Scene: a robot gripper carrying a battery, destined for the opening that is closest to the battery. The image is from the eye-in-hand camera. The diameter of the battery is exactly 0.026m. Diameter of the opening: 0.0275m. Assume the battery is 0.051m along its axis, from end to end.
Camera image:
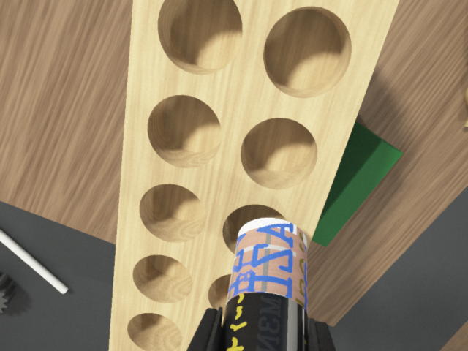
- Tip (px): [271, 240]
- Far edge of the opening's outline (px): [255, 262]
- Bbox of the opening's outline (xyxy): [222, 204, 290, 262]
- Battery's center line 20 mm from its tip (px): [268, 287]
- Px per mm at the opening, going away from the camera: 2.1
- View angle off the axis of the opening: 34°
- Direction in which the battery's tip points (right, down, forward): [0.15, -0.65, 0.74]
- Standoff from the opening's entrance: 6.1 mm
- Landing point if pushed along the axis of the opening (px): [271, 231]
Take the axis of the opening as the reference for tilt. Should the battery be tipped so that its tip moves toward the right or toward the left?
Its tip should move toward the left.
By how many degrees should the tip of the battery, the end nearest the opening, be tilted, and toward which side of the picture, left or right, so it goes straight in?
2° to the left
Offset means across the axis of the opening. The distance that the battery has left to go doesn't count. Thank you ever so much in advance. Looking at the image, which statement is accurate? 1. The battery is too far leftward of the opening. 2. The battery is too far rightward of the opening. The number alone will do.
2
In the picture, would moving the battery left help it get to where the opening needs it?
Yes
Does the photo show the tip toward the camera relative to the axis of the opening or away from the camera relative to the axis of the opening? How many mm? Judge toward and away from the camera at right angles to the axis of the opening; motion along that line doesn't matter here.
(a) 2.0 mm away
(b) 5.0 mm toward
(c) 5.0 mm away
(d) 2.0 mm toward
d
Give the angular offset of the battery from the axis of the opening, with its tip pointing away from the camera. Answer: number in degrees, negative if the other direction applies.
-18
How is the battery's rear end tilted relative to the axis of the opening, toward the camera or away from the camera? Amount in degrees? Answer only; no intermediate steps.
Away, 18°
